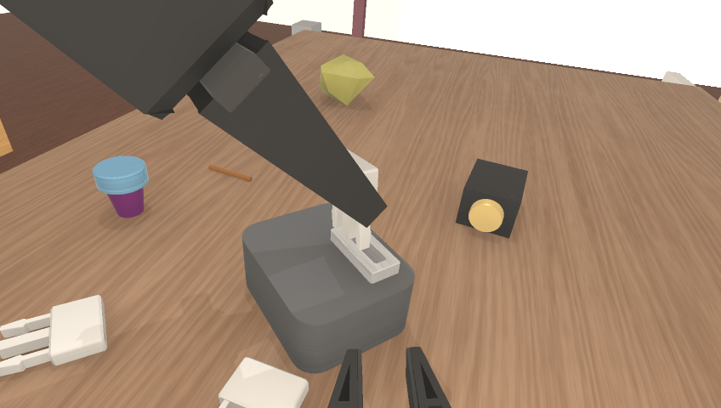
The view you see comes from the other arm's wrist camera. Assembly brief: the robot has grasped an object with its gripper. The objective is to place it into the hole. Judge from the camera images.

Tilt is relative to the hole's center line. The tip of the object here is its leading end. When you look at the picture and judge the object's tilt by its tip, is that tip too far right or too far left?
The tip is too far right.
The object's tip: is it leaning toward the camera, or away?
toward
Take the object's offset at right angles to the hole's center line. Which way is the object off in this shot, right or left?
It's off to the left.
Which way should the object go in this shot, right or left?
It should go right.
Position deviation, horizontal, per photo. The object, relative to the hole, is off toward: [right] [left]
Left
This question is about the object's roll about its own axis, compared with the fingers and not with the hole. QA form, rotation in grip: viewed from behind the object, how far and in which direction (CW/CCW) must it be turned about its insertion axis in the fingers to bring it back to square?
5° CW
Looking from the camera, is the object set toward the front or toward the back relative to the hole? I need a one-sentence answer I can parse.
It is set toward the front.
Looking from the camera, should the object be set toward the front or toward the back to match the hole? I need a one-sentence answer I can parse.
It should be set toward the back.
